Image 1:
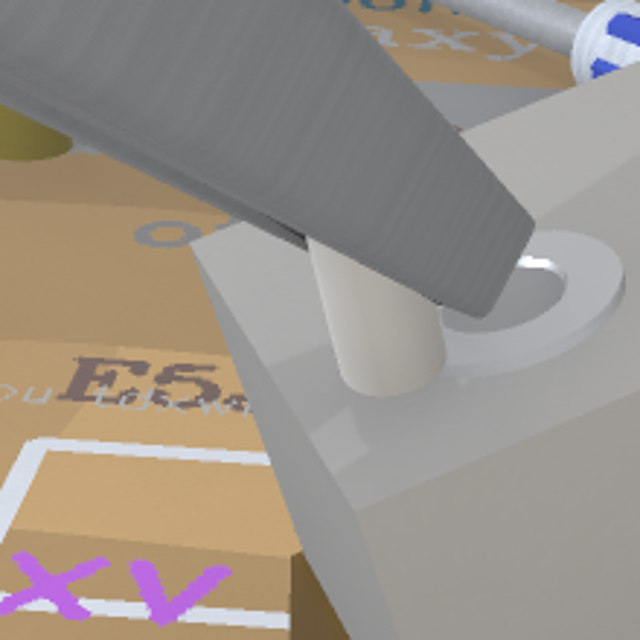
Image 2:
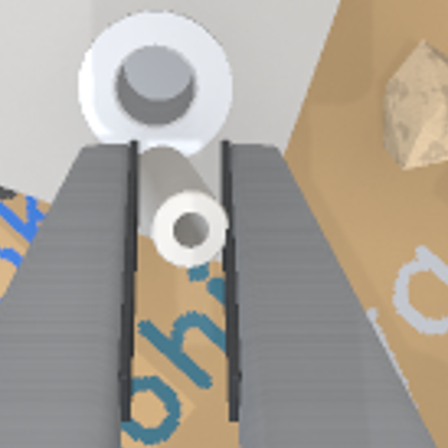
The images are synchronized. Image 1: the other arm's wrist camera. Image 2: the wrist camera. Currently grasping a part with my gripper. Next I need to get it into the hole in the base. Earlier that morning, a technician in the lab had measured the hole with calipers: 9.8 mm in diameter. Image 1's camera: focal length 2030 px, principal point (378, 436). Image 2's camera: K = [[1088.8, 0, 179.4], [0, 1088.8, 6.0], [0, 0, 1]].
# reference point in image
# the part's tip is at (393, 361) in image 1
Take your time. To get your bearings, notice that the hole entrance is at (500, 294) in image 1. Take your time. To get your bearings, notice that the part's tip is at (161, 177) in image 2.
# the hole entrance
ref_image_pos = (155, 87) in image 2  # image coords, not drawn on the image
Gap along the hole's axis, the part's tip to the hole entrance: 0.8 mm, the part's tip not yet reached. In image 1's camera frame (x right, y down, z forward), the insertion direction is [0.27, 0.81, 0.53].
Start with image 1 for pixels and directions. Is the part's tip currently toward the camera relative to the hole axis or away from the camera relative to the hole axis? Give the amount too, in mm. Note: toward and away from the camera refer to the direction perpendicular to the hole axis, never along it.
Toward, 6.4 mm
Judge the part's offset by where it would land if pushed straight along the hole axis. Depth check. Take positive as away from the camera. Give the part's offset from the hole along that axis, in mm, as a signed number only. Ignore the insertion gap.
-6.4
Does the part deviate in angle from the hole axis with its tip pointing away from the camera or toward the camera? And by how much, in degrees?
Away, 8 deg
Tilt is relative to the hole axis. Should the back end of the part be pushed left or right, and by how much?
Left, 4°
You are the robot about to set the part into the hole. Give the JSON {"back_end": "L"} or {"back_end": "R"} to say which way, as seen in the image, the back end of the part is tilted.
{"back_end": "R"}
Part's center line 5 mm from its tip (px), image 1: (381, 308)
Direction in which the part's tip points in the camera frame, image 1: [0.18, 0.75, 0.64]
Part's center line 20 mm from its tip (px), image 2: (186, 222)
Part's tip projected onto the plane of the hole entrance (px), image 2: (161, 176)
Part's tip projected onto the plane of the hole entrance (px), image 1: (396, 369)
